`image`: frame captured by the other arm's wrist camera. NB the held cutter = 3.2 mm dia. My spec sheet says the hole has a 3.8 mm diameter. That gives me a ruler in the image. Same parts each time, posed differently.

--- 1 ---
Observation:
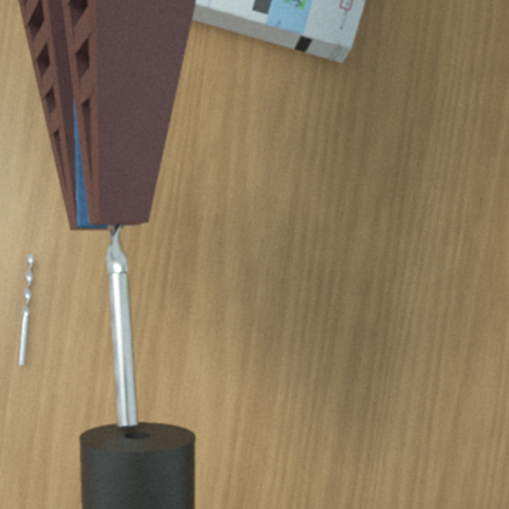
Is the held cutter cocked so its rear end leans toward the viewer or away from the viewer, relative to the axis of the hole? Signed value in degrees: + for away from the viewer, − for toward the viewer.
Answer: 11.0
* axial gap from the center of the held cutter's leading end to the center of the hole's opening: 0 mm

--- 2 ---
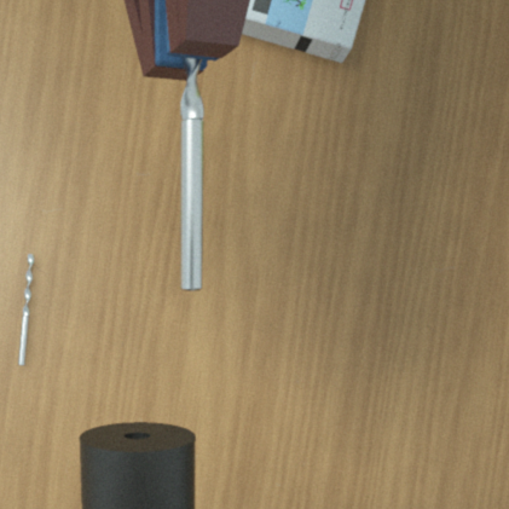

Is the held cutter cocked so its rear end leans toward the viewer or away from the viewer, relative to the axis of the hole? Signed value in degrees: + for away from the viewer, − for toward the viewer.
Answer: 0.0
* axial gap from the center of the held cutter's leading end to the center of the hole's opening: 20 mm

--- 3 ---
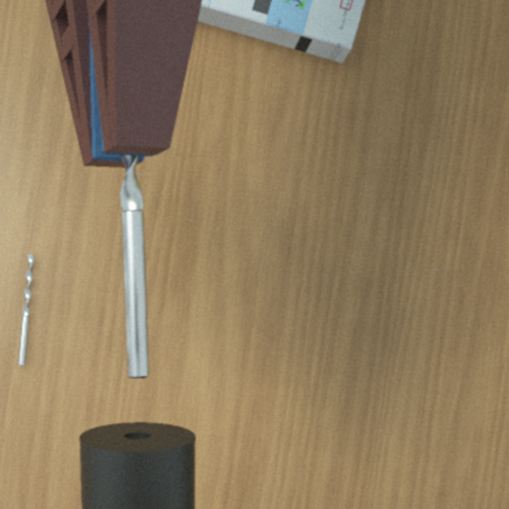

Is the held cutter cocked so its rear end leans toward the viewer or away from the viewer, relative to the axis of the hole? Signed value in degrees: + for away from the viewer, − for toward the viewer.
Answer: 4.8
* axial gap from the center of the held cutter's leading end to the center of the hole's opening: 8 mm

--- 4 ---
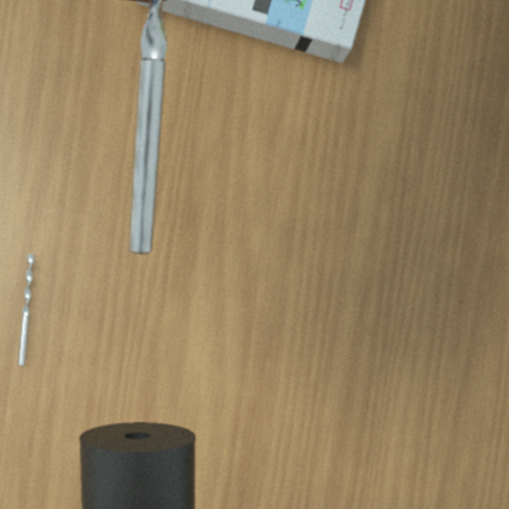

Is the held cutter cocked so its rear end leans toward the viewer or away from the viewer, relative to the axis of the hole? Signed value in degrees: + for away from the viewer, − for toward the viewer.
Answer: -10.6
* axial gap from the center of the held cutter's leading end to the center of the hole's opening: 25 mm

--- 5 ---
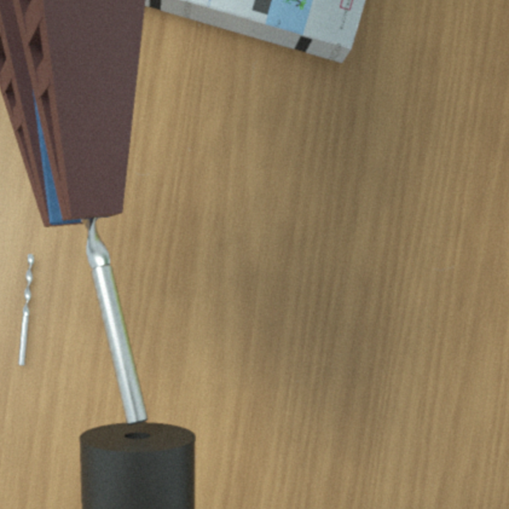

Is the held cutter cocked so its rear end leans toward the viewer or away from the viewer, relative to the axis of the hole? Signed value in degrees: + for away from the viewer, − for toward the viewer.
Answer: 11.8
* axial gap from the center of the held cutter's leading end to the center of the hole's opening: 2 mm

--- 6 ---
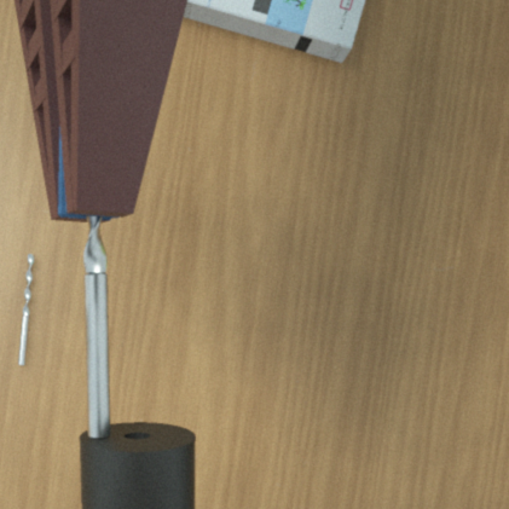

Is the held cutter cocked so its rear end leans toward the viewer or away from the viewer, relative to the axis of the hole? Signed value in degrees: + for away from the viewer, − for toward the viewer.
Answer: 0.0
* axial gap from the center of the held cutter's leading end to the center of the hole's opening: 0 mm

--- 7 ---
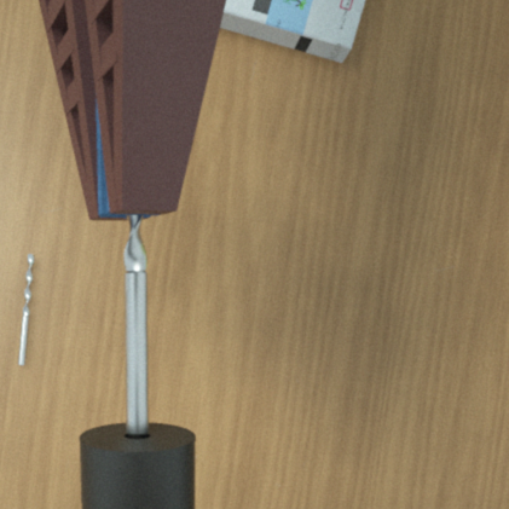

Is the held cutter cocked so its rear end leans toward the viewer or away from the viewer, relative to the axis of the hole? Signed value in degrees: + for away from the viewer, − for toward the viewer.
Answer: 0.0
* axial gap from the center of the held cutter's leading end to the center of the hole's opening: 0 mm

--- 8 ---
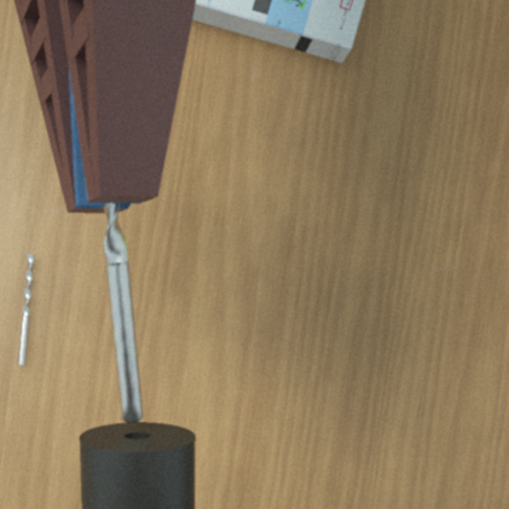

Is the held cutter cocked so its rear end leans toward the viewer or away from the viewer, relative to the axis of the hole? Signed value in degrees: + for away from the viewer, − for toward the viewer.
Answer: -8.1
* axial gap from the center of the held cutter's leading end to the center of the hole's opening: 2 mm
